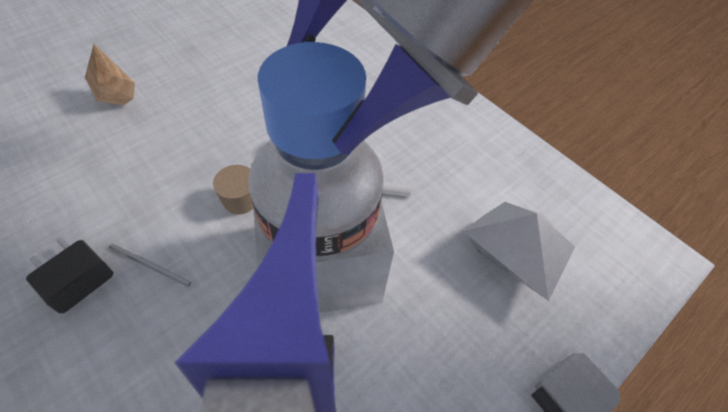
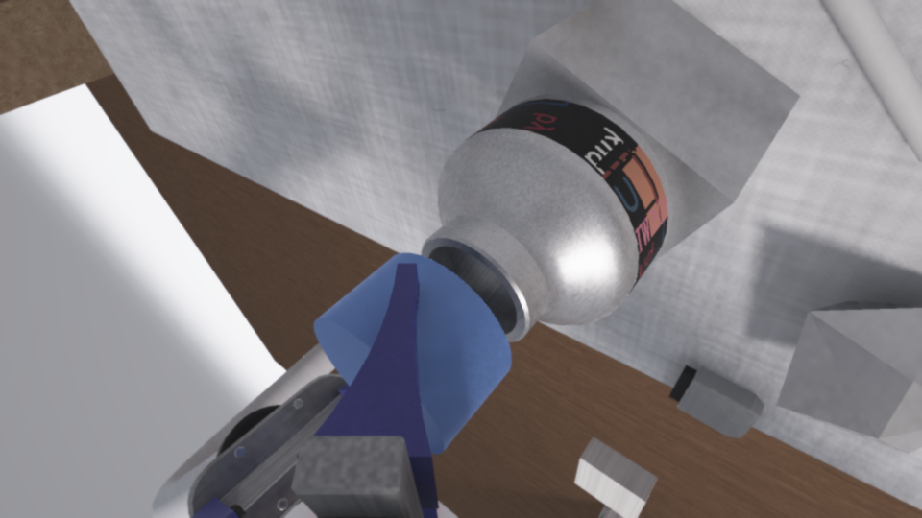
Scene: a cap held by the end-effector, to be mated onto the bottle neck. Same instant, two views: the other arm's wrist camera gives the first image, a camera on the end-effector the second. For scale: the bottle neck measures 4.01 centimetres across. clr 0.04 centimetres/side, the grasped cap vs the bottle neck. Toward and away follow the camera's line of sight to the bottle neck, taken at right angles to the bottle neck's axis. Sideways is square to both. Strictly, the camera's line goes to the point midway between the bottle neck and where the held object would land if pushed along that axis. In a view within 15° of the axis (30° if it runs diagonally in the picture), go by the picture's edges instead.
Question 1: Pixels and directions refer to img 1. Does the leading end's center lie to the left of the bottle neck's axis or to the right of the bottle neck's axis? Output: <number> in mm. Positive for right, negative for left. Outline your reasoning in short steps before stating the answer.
Leading end at (314, 122), bottle neck at (315, 138)
Gap along the axis ≈ 11.3 mm
Pushed straight on, it lands at (315, 138)
Its miss has a component of 0.4 px right
Scale that way ≈ 2.07 px/mm
Offset = 0.4 / 2.07 = 0.2 mm
Final answer: +0.2
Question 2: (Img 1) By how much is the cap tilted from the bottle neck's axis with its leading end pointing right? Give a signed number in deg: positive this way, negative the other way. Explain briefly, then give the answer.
Leading end at (314, 122)
20 mm back along its center line: (313, 88)
If it were straight, that would be at (313, 88)
The difference has a component of 0.1 px left
At about 2.35 px/mm, that's 0.1 / 2.35 = 0.0 mm
Its tail end leans asin(0.0 / 20) = 0° that way
Final answer: 0
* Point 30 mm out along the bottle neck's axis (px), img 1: (312, 91)
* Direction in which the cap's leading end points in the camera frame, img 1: [-0.05, 0.56, 0.82]
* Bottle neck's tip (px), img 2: (470, 292)
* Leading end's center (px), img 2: (445, 317)
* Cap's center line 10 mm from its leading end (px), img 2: (421, 341)
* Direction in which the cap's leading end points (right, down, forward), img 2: [0.63, -0.58, 0.51]
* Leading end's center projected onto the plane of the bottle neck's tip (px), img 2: (470, 292)
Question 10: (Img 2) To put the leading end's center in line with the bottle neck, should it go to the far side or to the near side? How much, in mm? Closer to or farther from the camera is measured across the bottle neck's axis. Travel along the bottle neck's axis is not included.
Far side, 0.1 mm
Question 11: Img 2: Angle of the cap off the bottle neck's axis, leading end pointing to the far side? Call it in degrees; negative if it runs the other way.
0
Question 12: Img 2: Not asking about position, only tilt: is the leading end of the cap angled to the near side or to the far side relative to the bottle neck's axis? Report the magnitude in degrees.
0°
